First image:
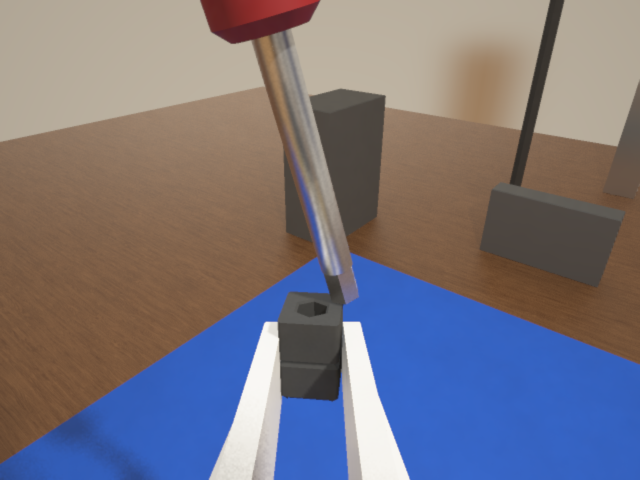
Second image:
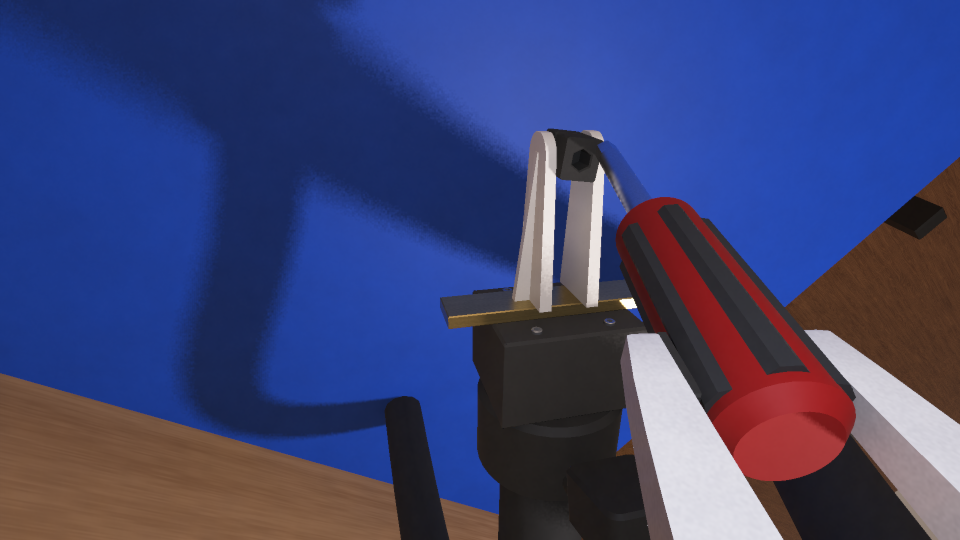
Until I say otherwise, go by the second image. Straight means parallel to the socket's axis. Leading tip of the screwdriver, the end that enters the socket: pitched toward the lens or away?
Away
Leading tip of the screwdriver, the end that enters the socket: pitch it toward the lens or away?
Toward the lens
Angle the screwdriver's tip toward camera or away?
toward
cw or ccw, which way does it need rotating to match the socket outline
cw
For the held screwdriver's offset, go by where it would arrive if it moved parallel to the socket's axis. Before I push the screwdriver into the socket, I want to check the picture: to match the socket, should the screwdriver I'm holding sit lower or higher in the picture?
lower
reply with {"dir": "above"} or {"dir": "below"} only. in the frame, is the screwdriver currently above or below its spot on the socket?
{"dir": "above"}
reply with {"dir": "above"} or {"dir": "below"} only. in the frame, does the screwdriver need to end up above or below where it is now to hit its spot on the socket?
{"dir": "below"}
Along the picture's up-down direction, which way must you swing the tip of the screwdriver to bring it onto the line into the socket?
Downward
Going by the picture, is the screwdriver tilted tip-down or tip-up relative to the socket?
tip-up
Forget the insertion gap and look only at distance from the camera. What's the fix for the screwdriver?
Move it toward the camera.
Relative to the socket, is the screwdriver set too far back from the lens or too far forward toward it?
Too far back from the lens, 6.8 mm.
